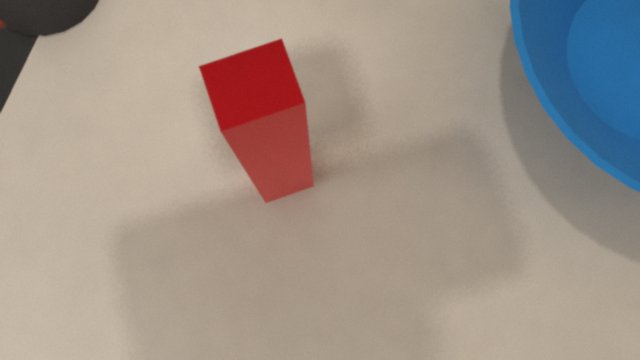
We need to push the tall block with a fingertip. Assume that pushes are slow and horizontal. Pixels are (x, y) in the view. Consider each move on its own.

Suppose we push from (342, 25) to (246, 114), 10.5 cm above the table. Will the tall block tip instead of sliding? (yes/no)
yes

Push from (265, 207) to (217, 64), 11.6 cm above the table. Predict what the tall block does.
It starts to tip over.
